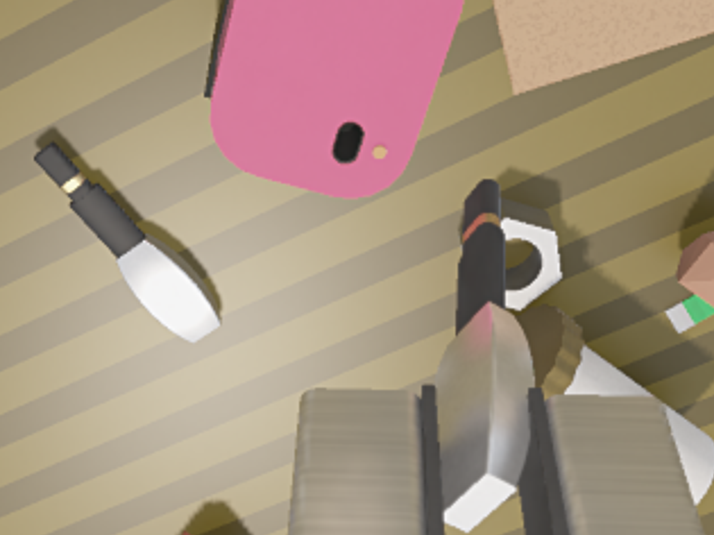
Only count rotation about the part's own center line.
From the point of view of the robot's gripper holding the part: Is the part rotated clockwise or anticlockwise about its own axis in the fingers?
Clockwise
